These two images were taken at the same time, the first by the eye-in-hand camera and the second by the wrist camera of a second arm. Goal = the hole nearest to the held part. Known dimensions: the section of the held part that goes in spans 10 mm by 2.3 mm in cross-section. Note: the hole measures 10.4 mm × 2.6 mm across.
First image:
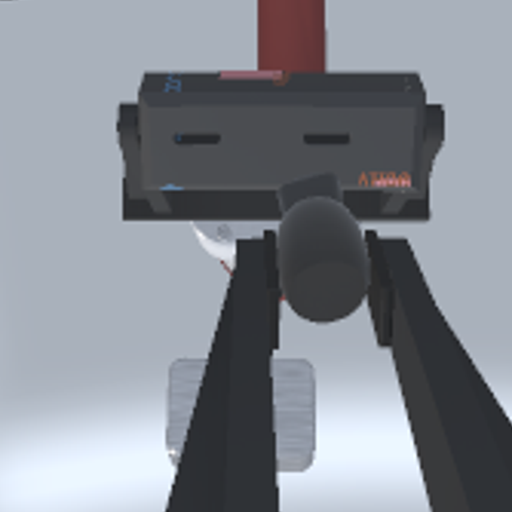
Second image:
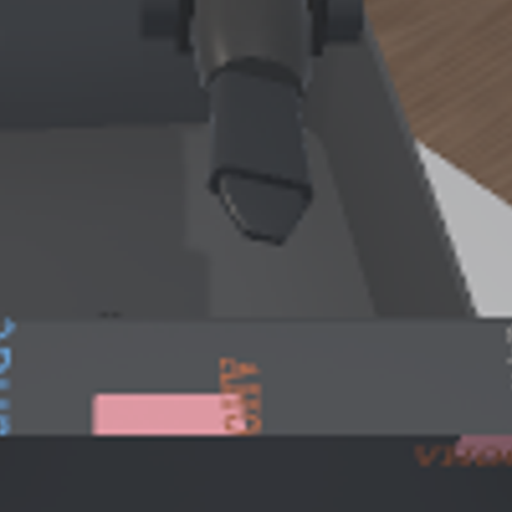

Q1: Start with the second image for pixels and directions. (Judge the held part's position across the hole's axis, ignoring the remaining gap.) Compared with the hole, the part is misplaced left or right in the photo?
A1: Left
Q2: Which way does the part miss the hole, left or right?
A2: left
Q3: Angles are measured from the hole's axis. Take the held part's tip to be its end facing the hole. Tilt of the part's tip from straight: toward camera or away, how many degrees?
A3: Toward, 6°
